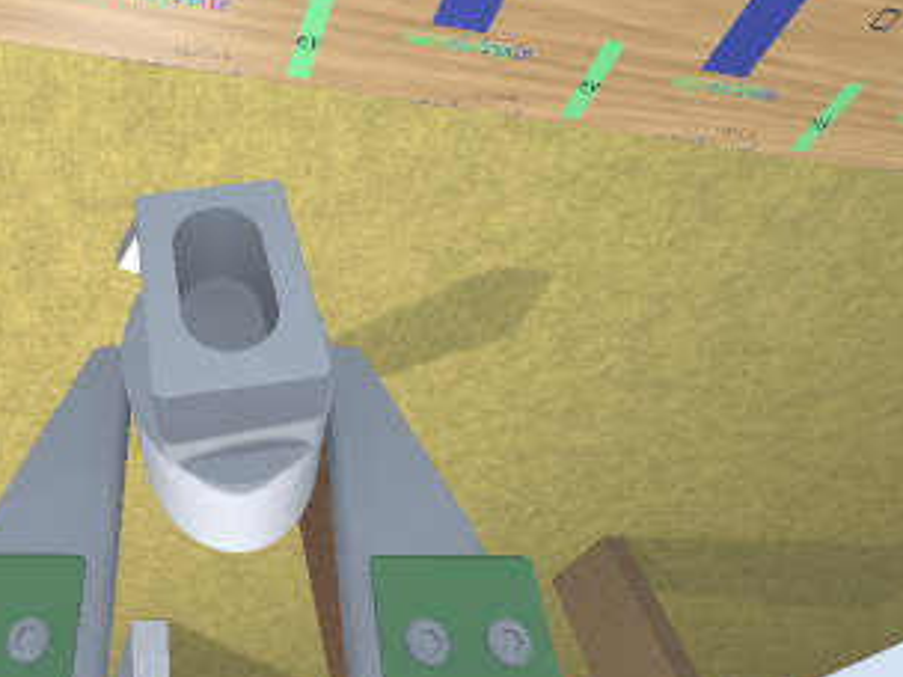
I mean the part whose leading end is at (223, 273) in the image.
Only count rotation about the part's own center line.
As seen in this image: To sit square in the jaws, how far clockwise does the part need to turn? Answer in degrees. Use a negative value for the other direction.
8.2

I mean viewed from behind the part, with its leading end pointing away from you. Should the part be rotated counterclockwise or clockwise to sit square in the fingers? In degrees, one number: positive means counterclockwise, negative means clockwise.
8.2

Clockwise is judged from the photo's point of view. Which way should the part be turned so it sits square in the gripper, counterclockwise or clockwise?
clockwise
